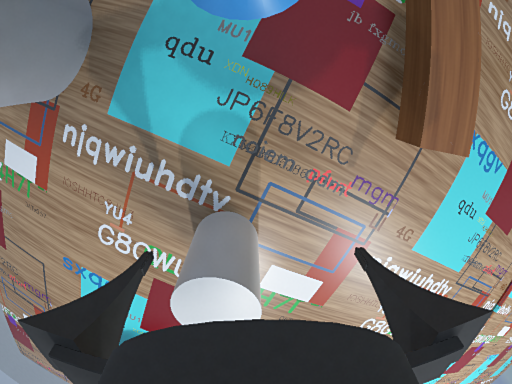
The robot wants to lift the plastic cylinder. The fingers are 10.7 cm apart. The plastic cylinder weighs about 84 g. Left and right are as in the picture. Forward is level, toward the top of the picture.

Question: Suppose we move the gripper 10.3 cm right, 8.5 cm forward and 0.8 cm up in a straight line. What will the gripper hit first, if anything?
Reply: Nothing
